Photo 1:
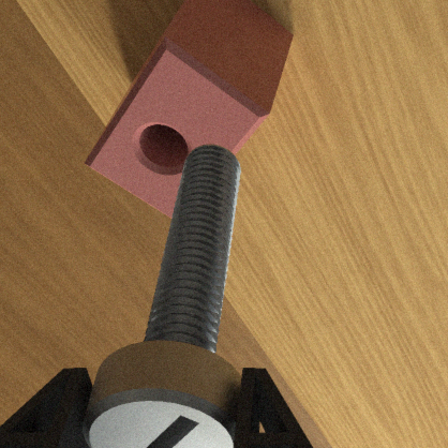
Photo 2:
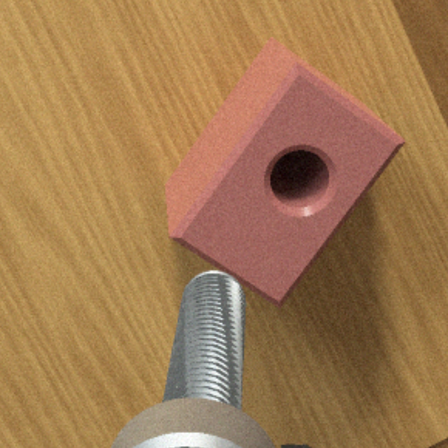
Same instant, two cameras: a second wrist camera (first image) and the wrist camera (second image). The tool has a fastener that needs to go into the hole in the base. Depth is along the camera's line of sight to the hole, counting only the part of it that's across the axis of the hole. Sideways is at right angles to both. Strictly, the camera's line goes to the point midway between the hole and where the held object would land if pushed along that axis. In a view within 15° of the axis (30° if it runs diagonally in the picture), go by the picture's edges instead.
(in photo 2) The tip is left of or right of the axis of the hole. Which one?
left

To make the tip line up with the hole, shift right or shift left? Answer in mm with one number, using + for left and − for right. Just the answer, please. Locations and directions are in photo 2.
-24

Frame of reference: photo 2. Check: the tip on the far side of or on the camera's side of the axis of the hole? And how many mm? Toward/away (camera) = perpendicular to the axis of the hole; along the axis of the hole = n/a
8 mm to the far side

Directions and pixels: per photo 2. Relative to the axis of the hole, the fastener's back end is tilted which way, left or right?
left
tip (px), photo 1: (213, 166)
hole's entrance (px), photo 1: (162, 149)
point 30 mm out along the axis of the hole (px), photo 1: (127, 222)
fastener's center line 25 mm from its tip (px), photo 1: (199, 242)
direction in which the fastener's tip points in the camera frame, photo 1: [0.00, -0.71, 0.70]
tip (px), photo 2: (214, 298)
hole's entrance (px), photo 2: (300, 181)
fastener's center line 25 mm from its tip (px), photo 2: (207, 357)
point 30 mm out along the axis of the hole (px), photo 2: (325, 223)
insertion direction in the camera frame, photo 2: [-0.11, -0.26, 0.96]
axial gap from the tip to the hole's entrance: 27 mm
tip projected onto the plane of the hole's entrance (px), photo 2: (205, 252)
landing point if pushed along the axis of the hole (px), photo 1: (237, 102)
